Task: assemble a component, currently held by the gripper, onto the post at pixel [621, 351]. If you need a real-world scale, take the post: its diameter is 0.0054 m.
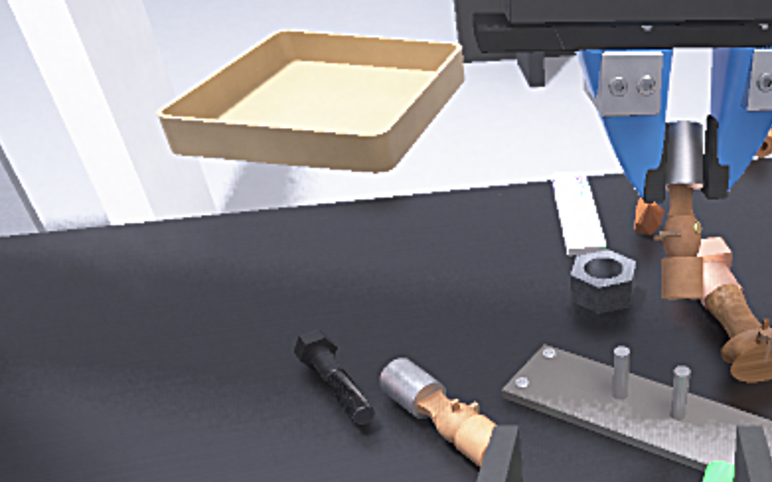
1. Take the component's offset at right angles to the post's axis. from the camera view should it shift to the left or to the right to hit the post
to the left
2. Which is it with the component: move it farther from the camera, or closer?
Move it closer to the camera, 5.1 mm.
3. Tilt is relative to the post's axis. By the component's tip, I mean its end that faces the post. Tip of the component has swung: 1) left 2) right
2
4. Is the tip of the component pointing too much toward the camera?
Yes
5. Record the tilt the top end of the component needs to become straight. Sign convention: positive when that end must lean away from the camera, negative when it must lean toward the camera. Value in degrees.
-36°
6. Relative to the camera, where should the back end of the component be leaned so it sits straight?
Toward the camera
